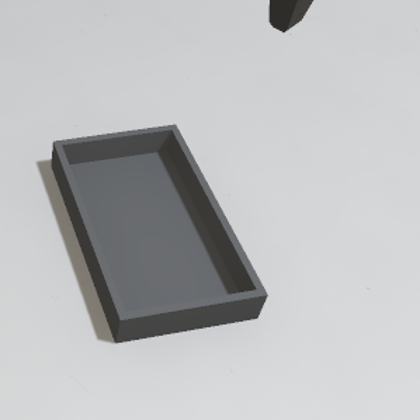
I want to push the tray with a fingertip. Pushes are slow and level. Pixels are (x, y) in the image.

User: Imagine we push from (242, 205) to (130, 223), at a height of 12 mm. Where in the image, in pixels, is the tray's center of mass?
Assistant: (147, 228)

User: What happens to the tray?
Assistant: It slides along with almost no turn.
